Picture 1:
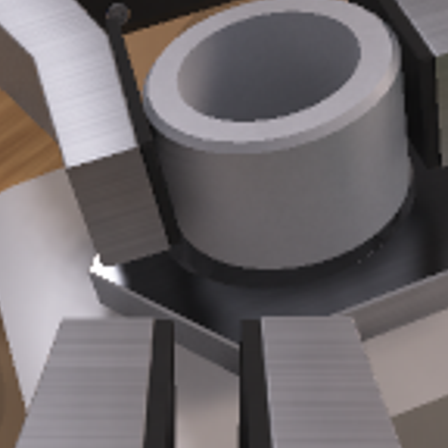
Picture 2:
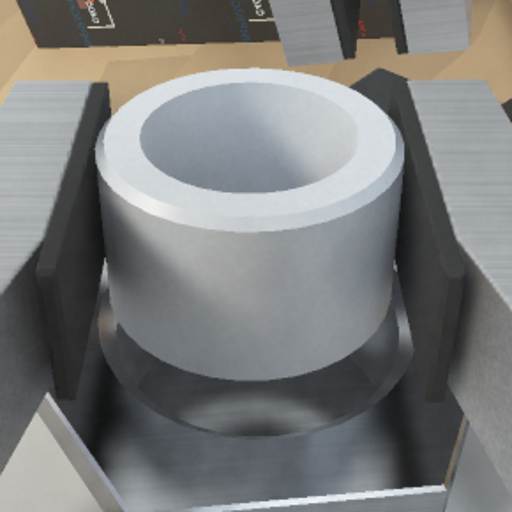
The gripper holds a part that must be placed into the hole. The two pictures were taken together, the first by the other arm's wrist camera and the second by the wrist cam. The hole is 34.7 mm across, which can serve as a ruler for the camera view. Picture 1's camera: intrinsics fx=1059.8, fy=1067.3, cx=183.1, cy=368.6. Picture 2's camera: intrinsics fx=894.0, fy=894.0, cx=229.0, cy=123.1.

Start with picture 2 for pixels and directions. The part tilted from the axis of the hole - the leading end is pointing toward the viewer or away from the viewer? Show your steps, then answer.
If it were straight, the part would be seen about 49° from end-on
It's seen about 51° from end-on
Its rear end leans 51 - 49 = 2° away from the viewer, so its leading end points toward the viewer
So: Toward
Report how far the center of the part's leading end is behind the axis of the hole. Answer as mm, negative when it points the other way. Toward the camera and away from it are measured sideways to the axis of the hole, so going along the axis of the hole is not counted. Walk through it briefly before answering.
Picture 2: leading end at (249, 276), hole at (257, 309)
Picture 1: leading end at (289, 185), hole at (283, 197)
Let g be the gap along the axis, d the offset away from picture 2's camera, and s the offset to the right in picture 2
s ≈ -0.9 mm
In picture 2 it looks 3.9 mm out along the axis: 0.73 g + 0.69 d = 3.9
In picture 1 it looks 1.5 mm out along the axis: 0.79 g - 0.6 d - 0.07 s = 1.5
Solving: g = 3.4 mm, d = 2.1 mm
So: 2.1
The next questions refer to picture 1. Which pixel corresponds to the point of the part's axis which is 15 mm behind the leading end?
(273, 99)
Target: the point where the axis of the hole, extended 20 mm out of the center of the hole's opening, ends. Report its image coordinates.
(260, 80)
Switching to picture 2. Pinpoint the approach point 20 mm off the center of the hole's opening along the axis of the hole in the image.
(257, 175)
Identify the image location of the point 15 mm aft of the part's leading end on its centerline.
(249, 173)
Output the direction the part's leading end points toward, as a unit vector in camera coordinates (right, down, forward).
[0.01, 0.87, 0.49]
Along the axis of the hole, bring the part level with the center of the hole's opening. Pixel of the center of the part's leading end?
(249, 297)
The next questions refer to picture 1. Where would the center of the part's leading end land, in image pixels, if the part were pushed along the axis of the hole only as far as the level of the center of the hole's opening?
(292, 203)
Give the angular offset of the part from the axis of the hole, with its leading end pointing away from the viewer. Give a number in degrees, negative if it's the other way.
2
